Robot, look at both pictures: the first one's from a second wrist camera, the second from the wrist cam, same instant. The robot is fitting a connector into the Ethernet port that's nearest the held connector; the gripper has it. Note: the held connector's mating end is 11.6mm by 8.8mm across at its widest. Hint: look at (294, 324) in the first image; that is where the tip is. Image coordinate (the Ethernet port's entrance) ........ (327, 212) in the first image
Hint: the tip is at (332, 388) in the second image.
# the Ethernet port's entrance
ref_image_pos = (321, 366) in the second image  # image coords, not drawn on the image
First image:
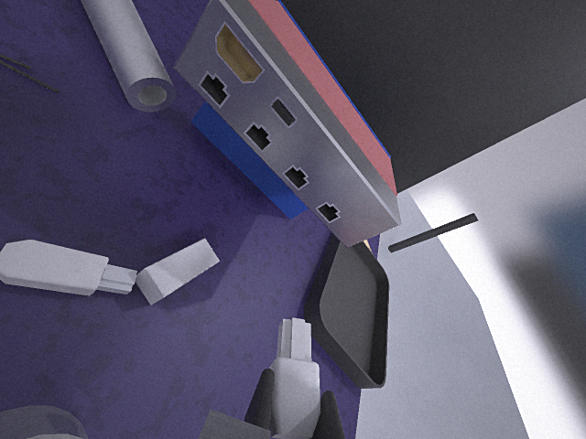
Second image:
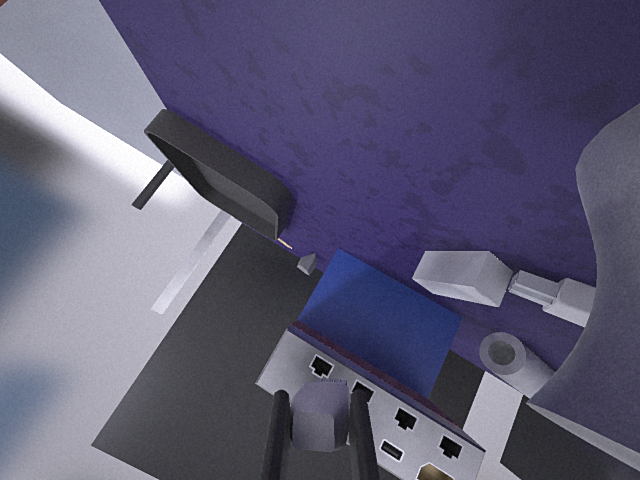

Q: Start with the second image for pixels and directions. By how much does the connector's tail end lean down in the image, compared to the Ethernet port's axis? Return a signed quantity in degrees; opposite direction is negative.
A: +1.4

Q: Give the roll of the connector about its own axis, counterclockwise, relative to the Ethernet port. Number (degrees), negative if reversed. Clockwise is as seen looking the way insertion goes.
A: +30.0

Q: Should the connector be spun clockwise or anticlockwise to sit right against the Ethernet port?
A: clockwise

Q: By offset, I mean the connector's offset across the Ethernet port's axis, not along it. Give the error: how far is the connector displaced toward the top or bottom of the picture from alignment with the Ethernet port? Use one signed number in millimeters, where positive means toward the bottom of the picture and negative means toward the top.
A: -6 mm

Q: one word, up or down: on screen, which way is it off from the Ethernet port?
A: up

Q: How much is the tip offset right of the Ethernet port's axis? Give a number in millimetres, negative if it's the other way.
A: +4

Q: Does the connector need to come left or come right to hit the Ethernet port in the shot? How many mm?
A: Left, 4 mm

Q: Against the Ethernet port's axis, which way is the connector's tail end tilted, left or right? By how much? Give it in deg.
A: 10.8° left

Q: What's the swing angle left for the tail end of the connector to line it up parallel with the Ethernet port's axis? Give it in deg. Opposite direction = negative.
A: -10.8
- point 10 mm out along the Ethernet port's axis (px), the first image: (326, 223)
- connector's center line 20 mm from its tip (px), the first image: (293, 381)
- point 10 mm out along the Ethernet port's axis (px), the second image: (321, 369)
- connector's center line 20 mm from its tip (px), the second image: (323, 409)
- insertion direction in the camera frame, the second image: [0.00, 0.24, 0.97]
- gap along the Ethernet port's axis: 71 mm
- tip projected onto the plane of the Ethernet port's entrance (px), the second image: (327, 355)
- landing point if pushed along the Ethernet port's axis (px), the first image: (318, 218)
